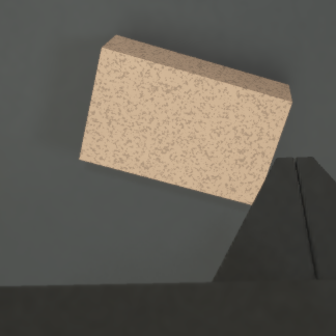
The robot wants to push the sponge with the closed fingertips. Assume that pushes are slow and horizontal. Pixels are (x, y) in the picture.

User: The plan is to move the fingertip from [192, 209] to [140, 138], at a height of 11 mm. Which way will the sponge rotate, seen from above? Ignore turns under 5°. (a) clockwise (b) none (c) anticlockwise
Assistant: a
